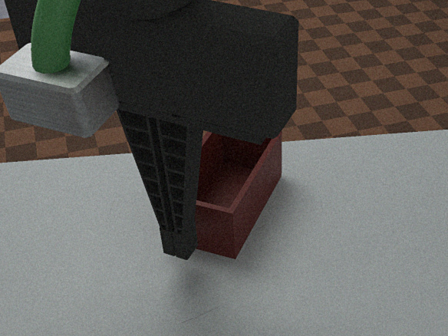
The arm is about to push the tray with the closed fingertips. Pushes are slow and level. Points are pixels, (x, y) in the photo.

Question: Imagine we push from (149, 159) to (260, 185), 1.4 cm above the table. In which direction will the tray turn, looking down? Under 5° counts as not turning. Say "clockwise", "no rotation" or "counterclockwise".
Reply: clockwise
